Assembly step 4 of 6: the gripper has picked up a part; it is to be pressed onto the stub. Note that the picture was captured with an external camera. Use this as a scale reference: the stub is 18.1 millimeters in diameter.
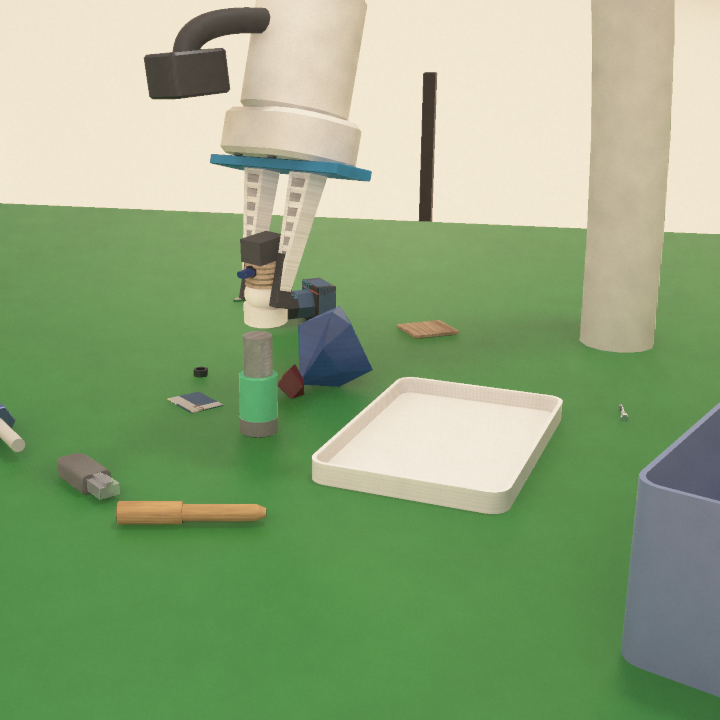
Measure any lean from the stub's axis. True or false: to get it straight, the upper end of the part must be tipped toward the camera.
False
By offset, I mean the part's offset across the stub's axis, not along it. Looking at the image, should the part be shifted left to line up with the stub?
Yes
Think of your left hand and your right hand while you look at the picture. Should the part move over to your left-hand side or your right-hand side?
It should move over to the left-hand side.
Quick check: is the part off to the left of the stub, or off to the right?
It's off to the right.
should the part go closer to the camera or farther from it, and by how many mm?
farther from the camera, 13.9 mm
